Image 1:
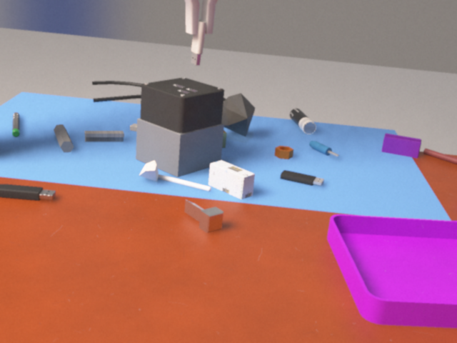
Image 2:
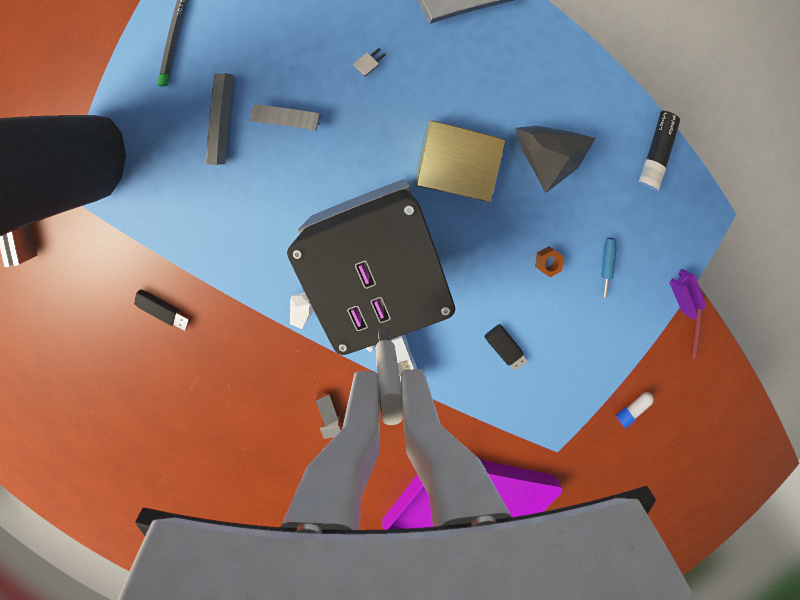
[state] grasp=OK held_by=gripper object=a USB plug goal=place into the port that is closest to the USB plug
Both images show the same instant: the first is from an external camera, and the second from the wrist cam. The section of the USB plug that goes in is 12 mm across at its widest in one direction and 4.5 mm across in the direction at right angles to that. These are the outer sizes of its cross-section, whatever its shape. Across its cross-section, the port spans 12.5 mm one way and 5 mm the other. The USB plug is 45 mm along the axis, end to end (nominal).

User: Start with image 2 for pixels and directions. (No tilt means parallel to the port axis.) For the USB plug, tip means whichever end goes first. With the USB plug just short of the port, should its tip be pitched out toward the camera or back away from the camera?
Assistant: Back away from the camera
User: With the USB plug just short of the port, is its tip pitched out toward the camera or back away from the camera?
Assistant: Out toward the camera
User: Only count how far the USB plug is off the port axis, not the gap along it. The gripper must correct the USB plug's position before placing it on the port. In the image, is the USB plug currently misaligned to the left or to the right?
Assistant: To the right
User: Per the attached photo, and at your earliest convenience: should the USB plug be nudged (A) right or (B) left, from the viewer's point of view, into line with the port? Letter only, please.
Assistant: B
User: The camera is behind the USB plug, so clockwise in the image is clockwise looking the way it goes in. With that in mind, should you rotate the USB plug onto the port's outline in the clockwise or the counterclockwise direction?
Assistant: Rotate it in the counterclockwise direction.
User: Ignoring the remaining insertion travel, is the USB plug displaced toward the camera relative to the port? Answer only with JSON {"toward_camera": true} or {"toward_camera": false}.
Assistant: {"toward_camera": false}
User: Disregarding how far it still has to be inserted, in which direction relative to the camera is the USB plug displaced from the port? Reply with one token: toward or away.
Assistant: away
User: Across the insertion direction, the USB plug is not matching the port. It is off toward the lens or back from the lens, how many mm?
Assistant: Back from the lens, 2 mm.
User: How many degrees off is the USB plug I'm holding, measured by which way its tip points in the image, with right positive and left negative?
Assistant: -2°
